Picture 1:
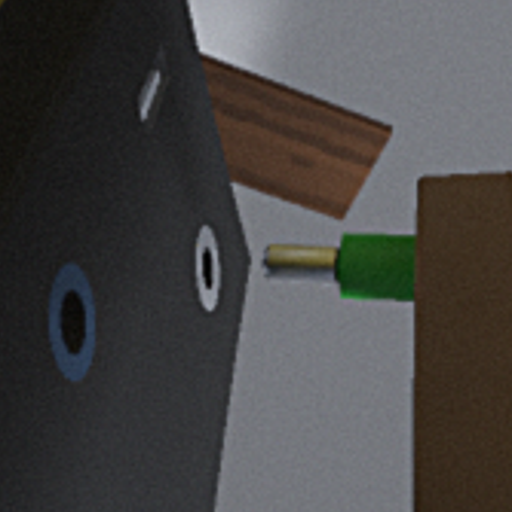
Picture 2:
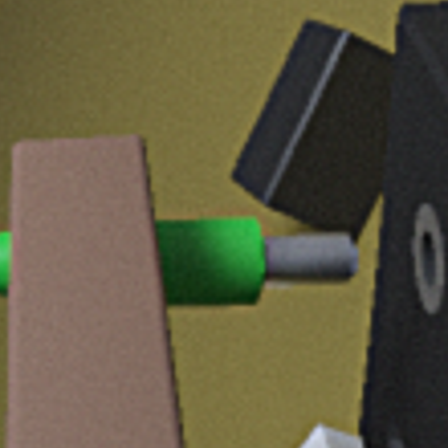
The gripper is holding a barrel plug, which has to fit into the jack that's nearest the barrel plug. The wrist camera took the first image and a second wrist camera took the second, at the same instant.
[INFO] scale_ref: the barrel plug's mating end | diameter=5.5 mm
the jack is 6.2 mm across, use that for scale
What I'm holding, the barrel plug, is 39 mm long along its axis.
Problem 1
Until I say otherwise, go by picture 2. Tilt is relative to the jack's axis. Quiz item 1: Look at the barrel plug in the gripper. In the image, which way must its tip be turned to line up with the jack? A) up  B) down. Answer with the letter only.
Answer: A
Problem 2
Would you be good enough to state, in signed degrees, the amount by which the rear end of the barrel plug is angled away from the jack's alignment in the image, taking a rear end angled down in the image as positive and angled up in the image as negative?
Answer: -2°
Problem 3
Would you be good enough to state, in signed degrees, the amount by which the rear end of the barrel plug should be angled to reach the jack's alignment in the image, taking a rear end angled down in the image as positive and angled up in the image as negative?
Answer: +2°
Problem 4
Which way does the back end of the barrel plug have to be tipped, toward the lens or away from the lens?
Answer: Away from the lens
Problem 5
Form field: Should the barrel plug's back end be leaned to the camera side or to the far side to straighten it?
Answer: The back end should be leaned 5° to the far side.
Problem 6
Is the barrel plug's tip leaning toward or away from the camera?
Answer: It's leaning away from the camera.
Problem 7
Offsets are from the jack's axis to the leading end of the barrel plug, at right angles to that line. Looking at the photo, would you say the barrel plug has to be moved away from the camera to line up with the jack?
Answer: No
